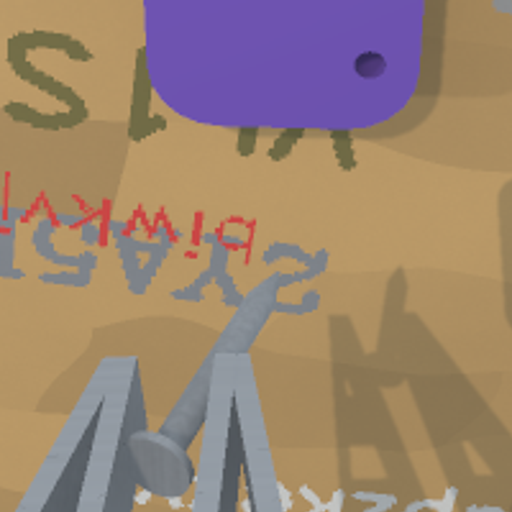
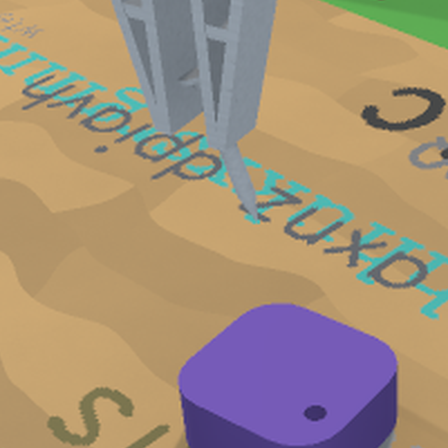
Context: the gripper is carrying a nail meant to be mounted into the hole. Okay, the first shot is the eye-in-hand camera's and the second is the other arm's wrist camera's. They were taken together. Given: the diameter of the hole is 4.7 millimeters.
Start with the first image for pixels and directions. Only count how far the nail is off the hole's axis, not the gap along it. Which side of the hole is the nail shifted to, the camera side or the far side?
The far side, 0.8 mm.
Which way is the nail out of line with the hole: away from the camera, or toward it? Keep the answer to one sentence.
It is out of line away from the camera.
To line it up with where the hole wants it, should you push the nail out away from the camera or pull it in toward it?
Pull in
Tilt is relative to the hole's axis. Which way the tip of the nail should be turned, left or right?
It should be turned to the left.
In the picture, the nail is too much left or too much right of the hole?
Too much left
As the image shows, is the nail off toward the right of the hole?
No
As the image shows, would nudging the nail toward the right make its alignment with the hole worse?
No
